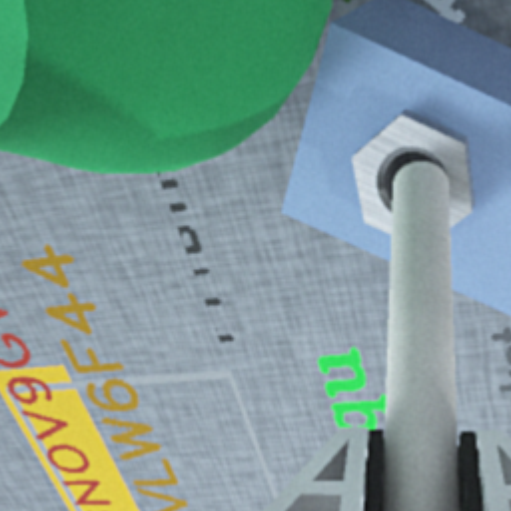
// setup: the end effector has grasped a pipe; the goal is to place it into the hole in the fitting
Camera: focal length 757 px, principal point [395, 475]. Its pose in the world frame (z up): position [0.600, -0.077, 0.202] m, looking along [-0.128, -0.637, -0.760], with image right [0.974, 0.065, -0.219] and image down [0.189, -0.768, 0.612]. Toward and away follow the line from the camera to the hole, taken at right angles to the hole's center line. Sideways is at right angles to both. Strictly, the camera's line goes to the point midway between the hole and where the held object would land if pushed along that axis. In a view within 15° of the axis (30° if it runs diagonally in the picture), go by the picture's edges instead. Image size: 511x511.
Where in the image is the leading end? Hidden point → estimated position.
[421, 186]
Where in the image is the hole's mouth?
[412, 185]
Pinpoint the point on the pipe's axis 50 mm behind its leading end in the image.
[420, 380]
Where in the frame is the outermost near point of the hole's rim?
[428, 158]
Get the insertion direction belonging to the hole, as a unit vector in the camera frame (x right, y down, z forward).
[0.22, -0.61, 0.76]
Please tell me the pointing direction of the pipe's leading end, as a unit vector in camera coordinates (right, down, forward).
[0.02, -0.83, 0.56]
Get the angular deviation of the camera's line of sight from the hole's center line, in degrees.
21°
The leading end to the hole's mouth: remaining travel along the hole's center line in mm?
2.1 mm
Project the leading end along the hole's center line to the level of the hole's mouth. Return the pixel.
[423, 183]
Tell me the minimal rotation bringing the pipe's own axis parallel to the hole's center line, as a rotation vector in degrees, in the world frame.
[-16, -12, 0]
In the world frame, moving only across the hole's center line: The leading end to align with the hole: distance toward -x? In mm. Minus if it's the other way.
2.2
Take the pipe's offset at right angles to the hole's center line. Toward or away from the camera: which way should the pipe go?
Away from the camera
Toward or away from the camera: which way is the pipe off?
Toward the camera
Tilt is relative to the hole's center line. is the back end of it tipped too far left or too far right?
right
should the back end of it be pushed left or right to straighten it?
left
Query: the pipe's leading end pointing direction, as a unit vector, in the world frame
[-0.21, 0.28, -0.94]
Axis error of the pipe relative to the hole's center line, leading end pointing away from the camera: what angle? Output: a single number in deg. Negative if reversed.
-9
